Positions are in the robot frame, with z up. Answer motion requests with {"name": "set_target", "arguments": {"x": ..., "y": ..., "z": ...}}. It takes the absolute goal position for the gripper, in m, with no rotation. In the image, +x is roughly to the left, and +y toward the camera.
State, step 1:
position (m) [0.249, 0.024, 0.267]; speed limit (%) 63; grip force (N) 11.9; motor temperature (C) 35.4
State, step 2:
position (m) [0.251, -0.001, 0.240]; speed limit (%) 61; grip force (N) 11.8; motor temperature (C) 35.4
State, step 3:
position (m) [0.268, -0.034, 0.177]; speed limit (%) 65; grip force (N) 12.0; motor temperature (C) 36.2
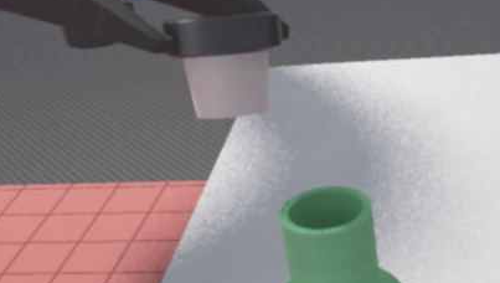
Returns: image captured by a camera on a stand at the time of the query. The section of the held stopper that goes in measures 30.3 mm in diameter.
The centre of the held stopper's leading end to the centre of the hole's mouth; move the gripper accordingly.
{"name": "set_target", "arguments": {"x": 0.239, "y": -0.039, "z": 0.128}}
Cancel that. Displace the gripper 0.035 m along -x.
{"name": "set_target", "arguments": {"x": 0.233, "y": -0.034, "z": 0.177}}
